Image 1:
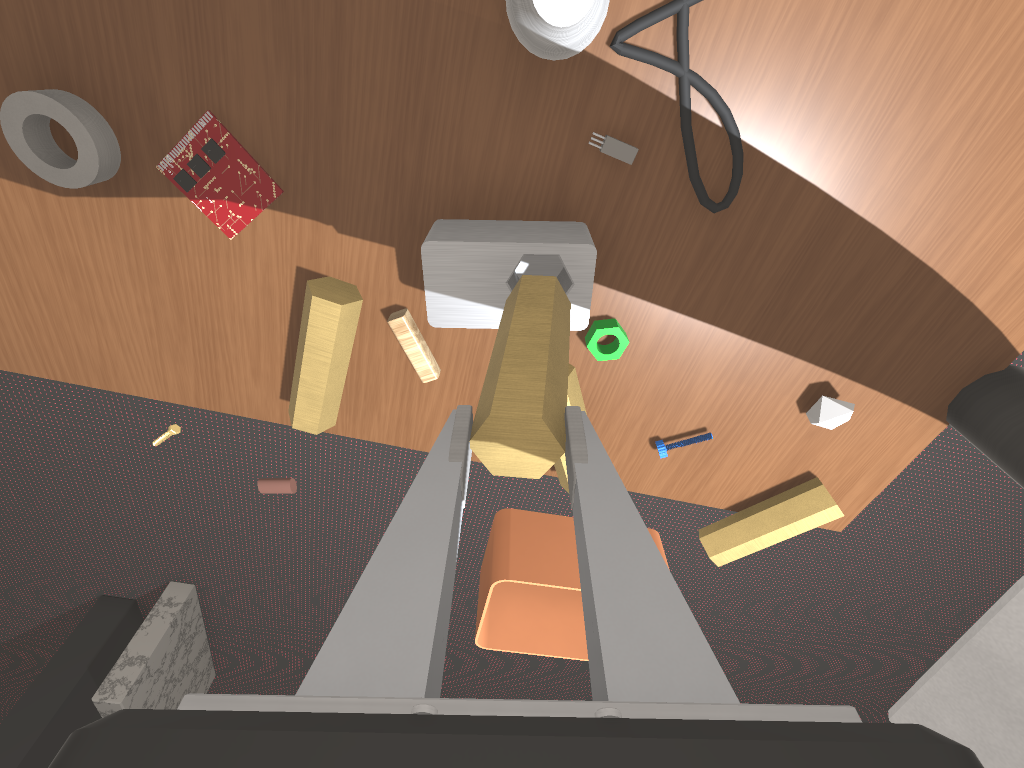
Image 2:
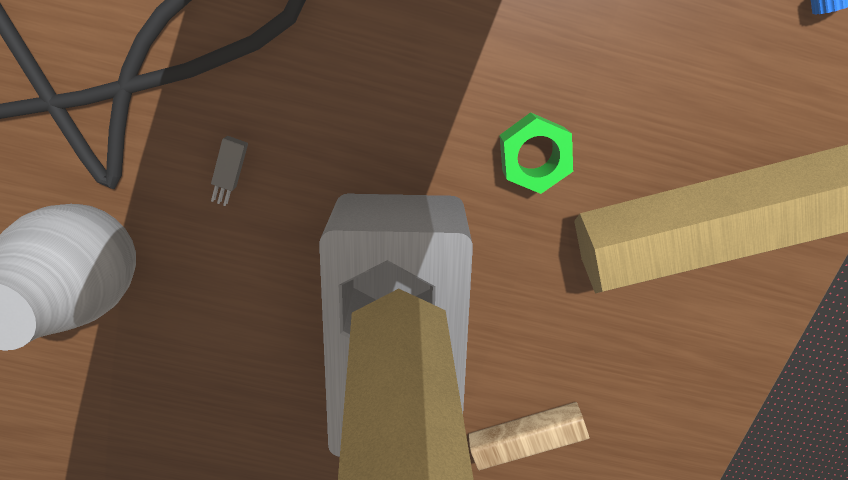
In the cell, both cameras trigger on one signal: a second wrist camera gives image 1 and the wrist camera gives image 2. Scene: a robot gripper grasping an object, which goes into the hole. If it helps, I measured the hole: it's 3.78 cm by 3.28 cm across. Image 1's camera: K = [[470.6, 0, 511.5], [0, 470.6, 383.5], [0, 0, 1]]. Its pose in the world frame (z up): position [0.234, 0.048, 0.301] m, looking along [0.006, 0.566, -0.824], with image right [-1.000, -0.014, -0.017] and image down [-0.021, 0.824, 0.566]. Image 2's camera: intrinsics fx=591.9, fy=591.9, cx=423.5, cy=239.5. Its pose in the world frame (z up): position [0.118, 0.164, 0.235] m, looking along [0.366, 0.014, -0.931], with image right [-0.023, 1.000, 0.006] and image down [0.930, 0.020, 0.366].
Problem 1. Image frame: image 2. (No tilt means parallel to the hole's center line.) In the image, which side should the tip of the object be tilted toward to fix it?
Right

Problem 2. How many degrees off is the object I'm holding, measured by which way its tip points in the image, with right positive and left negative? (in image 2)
-4°

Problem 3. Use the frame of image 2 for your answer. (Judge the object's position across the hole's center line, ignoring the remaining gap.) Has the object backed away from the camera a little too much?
Yes

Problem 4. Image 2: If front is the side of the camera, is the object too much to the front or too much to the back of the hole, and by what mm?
Too much to the back, 0.8 mm.

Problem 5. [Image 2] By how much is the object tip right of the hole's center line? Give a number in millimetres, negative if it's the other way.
4.9

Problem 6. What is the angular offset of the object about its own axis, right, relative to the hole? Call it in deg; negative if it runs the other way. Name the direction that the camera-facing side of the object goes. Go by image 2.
-1

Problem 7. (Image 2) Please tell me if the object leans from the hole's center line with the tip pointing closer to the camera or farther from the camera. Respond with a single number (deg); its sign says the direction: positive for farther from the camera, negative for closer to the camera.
-5
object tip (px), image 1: [538, 301]
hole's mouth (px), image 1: [540, 283]
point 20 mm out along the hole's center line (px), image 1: [541, 298]
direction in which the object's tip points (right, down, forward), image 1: [0.12, -0.61, 0.79]
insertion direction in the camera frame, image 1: [0.02, -0.57, 0.82]
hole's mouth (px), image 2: [387, 310]
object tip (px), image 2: [399, 333]
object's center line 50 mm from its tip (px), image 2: [403, 444]
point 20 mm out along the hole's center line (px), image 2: [384, 339]
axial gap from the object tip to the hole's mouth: 14.2 mm
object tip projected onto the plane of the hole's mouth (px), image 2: [400, 313]
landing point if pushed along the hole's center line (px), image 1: [537, 291]
